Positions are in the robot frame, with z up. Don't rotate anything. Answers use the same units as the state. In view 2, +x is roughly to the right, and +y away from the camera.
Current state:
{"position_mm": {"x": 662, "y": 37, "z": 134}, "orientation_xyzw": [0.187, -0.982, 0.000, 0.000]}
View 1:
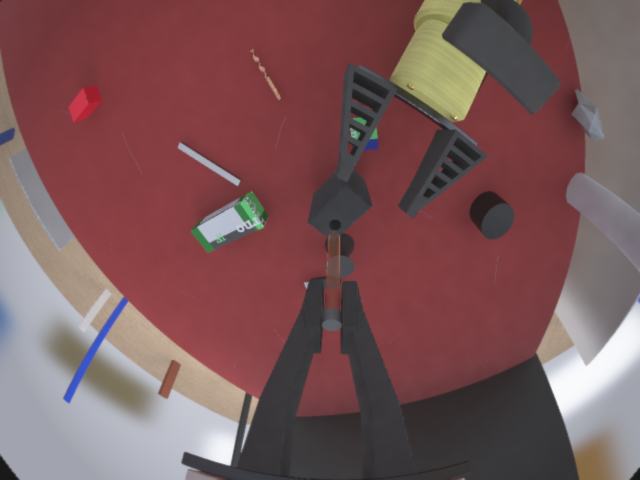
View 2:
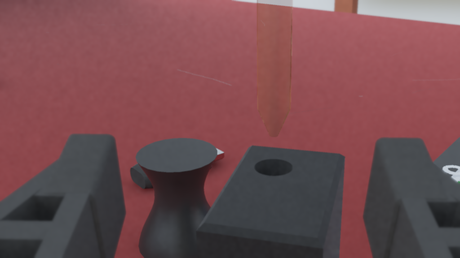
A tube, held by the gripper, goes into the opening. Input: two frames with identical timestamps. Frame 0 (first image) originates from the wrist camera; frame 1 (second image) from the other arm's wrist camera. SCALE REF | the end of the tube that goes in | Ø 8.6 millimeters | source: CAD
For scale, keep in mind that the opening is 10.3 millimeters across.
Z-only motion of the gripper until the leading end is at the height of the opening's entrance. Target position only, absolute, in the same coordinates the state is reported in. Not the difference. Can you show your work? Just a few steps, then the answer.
Now at {"x": 662, "y": 37, "z": 134}
Move by {"x": 0, "y": 0, "z": -9}
x: 662 + 0 = 662
y: 37 + 0 = 37
z: 134 - 9 = 125
Final answer: {"x": 662, "y": 37, "z": 125}
